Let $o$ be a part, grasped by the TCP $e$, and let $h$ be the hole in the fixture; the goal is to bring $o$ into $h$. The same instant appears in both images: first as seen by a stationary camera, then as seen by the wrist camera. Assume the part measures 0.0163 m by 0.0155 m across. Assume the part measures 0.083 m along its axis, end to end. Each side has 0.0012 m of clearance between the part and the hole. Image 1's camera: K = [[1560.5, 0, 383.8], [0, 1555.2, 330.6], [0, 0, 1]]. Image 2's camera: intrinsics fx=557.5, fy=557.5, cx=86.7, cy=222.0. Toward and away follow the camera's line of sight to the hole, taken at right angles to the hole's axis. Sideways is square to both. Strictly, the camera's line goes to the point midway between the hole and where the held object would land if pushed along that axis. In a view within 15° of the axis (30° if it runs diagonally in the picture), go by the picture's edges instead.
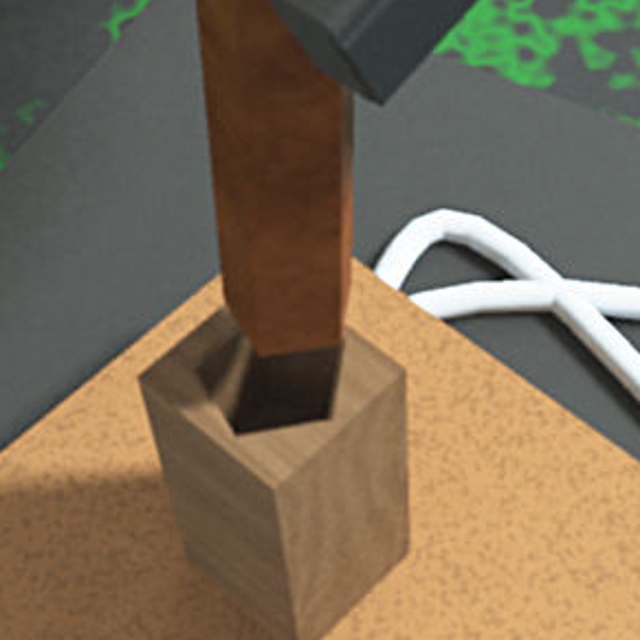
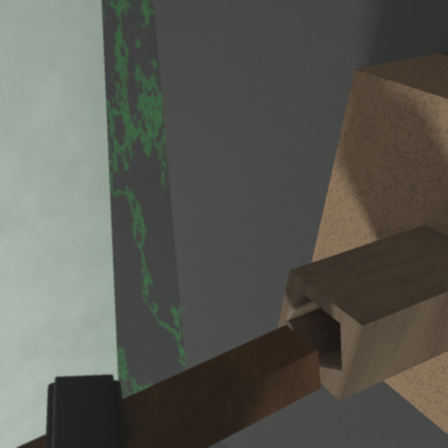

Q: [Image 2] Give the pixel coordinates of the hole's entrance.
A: (314, 334)

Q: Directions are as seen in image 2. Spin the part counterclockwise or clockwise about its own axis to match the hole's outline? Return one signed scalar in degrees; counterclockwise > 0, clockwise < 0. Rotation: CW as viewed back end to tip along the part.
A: 0

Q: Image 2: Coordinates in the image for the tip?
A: (297, 358)

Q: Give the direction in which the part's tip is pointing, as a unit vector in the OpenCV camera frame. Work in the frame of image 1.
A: [-0.02, 0.61, 0.79]

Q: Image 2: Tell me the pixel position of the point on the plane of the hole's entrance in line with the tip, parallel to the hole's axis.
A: (327, 345)

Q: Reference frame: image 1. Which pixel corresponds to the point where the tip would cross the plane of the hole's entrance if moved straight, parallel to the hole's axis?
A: (296, 351)

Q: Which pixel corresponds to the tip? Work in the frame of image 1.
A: (291, 306)

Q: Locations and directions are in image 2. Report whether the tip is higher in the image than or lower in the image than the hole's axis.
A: Lower

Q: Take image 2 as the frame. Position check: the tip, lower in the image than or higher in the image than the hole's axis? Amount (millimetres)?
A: 4 mm lower

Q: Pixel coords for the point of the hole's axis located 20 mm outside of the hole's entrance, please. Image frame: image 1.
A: (257, 277)

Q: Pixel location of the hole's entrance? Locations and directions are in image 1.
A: (271, 372)

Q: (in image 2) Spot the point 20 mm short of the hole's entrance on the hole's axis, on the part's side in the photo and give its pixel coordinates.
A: (251, 359)

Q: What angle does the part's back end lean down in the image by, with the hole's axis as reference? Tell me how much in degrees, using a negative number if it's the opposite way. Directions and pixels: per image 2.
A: 3

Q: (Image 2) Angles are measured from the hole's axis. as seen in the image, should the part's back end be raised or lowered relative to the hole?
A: it should be raised.

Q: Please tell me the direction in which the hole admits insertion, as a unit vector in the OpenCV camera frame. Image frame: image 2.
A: [0.91, -0.24, 0.34]

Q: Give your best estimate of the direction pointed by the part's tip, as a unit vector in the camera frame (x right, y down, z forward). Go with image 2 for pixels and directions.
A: [0.89, -0.27, 0.37]

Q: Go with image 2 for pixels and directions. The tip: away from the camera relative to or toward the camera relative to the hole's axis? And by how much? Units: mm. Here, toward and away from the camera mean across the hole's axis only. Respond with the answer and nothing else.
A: 3 mm toward

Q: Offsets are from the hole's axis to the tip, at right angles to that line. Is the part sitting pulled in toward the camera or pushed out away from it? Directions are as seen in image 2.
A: Pulled in toward the camera, 3 mm.

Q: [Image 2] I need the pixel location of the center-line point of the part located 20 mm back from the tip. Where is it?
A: (232, 389)
